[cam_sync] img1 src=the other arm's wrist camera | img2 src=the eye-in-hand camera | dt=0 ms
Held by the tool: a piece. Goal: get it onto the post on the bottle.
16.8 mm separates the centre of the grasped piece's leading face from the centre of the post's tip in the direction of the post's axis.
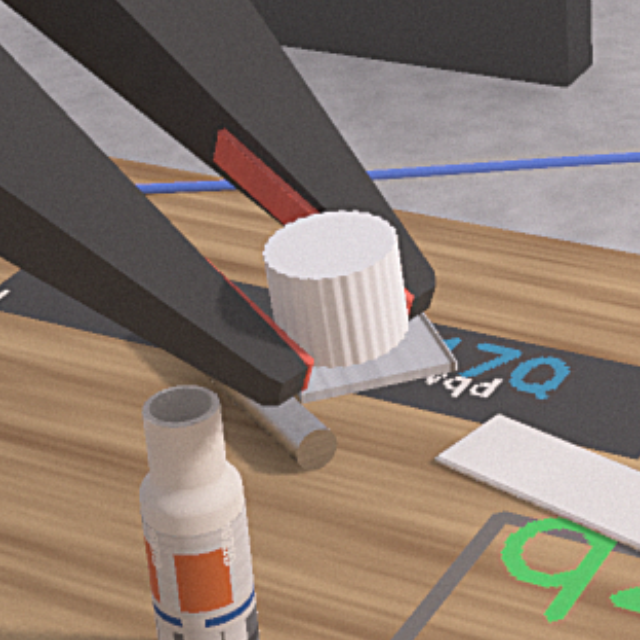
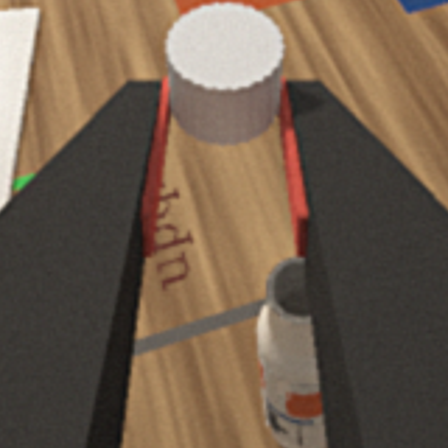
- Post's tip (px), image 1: (180, 405)
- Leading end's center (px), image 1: (343, 331)
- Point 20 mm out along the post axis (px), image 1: (166, 286)
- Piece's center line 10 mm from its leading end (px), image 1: (333, 269)
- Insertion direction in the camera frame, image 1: [0.06, 0.91, 0.41]
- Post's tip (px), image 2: (301, 288)
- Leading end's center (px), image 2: (224, 101)
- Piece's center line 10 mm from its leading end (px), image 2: (224, 61)
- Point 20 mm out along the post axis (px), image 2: (300, 219)
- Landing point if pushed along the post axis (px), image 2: (231, 160)
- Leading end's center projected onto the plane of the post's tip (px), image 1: (351, 432)
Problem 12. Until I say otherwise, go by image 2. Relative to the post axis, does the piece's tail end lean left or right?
Right
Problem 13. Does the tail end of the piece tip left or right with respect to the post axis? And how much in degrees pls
4 degrees right
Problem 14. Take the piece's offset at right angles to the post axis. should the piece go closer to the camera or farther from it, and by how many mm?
closer to the camera, 26 mm
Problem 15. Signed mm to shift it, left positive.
-10 mm
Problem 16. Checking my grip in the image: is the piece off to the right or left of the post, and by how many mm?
Left, 10 mm
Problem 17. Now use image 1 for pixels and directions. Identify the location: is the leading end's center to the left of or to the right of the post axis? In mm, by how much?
24 mm right
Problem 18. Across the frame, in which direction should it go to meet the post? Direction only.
left
